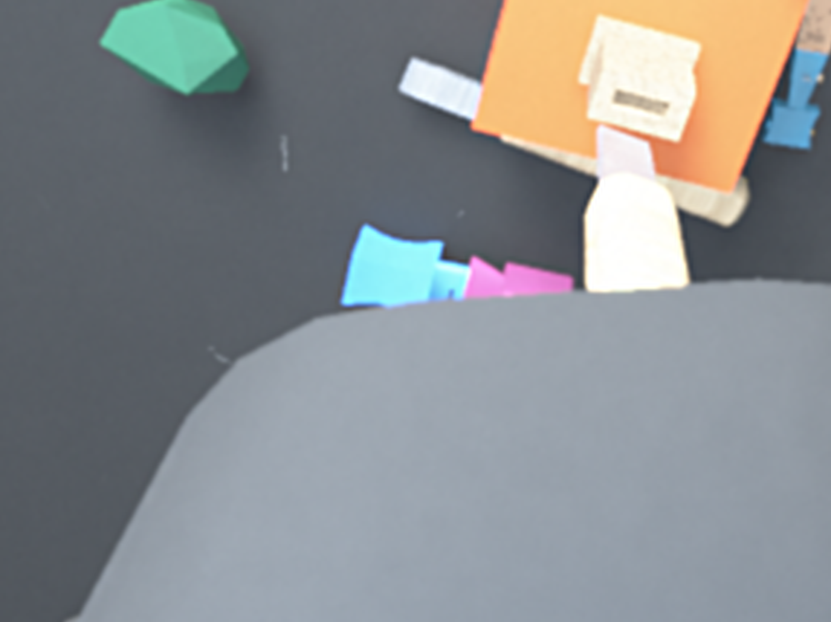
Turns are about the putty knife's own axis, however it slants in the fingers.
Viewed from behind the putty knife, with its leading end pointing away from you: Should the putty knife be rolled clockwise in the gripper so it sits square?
no
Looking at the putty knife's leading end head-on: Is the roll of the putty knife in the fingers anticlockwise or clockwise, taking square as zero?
anticlockwise
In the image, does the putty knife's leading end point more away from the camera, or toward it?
away
